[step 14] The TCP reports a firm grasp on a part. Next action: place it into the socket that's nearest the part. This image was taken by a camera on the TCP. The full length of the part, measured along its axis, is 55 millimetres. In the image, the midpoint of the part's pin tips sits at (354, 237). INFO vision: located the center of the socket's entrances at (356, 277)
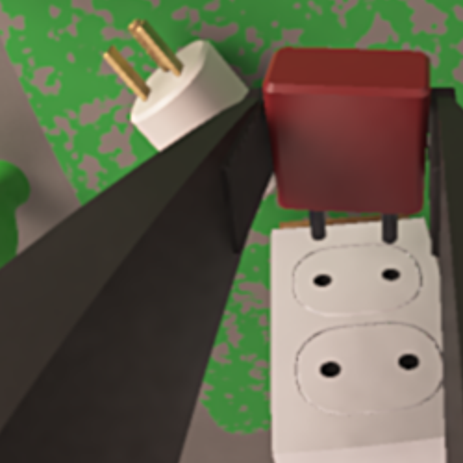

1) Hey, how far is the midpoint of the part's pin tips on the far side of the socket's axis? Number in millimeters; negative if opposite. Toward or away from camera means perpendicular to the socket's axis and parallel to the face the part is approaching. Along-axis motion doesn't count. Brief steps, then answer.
Leading end at (354, 237), socket at (356, 277)
Gap along the axis ≈ 12.4 mm
Pushed straight in, it lands at (355, 272)
Its miss has a component of 5.3 px farther from the camera
Scale that way ≈ 2.41 px/mm
Offset = 5.3 / 2.41 = 2.2 mm
Final answer: 2.2
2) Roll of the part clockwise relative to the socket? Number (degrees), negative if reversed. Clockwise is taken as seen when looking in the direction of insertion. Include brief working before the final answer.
Across its leading end, its midline runs from (311, 235) to (397, 239)
Matched to the socket, that would run from (310, 241) to (396, 234)
So it's rolled about 10° clockwise
Final answer: 10
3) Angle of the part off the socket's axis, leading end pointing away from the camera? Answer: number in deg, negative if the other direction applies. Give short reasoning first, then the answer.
If it were straight, the part would be seen about 51° from end-on
It's seen about 42° from end-on
Its rear end leans 51 - 42 = 9° closer to the camera, so its leading end points farther from the camera
Final answer: 9
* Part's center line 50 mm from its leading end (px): (348, 84)
